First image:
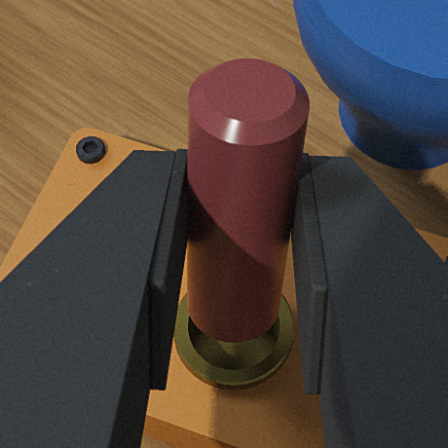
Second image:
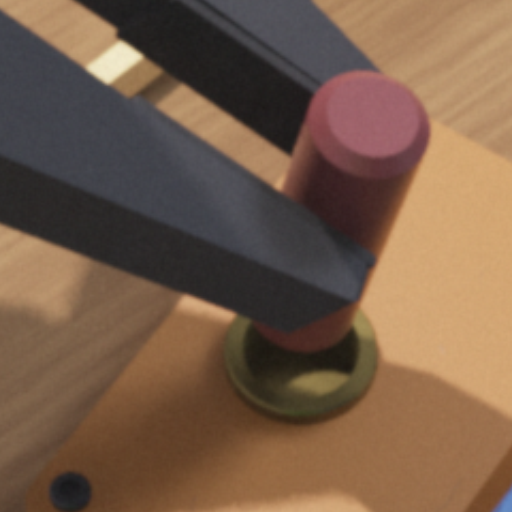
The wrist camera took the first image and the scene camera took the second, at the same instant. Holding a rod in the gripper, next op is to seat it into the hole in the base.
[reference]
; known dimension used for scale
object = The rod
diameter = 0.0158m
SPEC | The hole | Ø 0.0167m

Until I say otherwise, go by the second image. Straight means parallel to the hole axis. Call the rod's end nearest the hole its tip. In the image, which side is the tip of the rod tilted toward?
Left
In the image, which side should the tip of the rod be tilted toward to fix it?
Right
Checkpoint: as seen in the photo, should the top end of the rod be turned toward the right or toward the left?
left
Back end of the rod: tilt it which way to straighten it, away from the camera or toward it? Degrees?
Away from the camera, 4°
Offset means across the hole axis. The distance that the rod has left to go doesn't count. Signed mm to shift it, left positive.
-0.7 mm
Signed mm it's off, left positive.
0.7 mm
